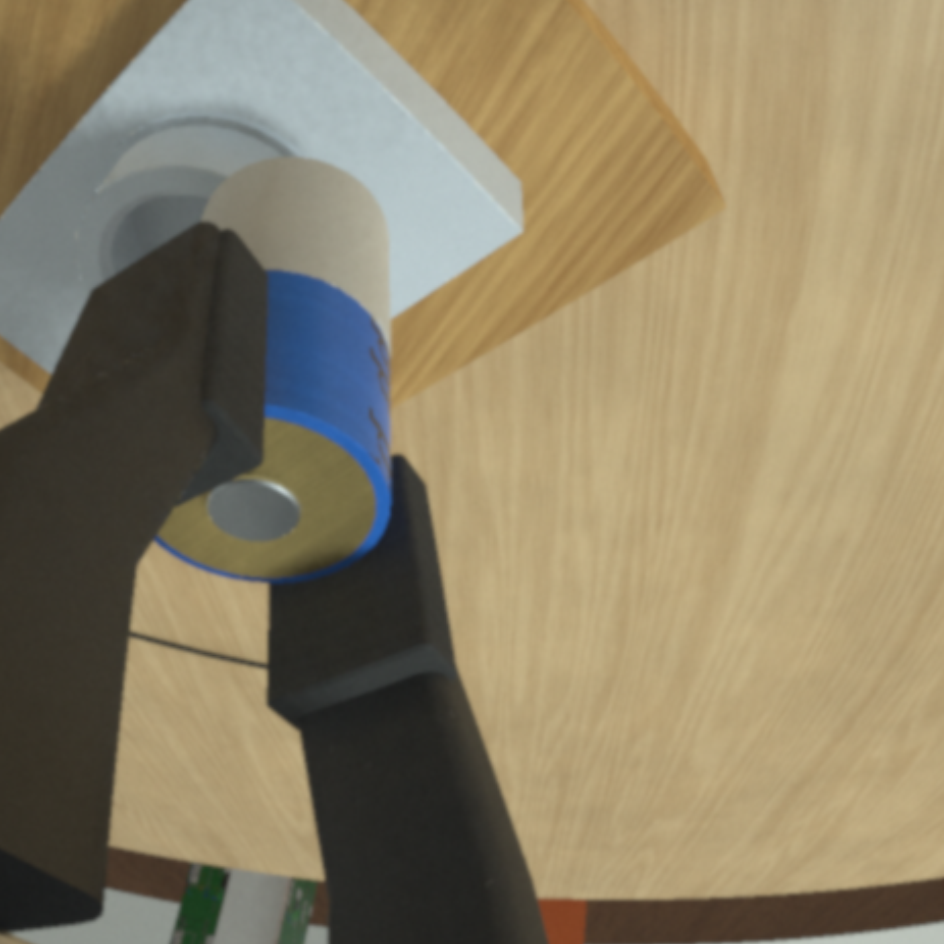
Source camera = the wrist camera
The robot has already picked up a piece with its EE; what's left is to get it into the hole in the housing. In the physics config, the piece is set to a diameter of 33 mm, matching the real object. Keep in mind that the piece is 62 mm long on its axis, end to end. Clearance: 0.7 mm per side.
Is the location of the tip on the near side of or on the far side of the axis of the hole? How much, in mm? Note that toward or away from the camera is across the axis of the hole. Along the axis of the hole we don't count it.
Near side, 21.5 mm
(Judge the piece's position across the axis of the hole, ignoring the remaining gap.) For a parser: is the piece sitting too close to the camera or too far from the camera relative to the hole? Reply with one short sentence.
It is too close to the camera.
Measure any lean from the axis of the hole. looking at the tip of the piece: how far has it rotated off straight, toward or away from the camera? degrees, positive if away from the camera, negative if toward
+4°
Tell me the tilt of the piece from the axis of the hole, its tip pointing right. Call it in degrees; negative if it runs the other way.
-5
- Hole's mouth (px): (190, 275)
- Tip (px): (294, 239)
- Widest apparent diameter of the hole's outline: 175 px
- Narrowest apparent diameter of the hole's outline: 134 px
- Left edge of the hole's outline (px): (109, 243)
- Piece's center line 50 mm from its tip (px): (263, 441)
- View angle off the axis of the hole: 40°
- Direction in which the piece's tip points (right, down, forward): [0.10, -0.66, 0.75]
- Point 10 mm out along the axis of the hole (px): (176, 306)
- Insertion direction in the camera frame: [0.20, -0.68, 0.71]
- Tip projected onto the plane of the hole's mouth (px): (300, 221)
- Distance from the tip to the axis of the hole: 26.4 mm
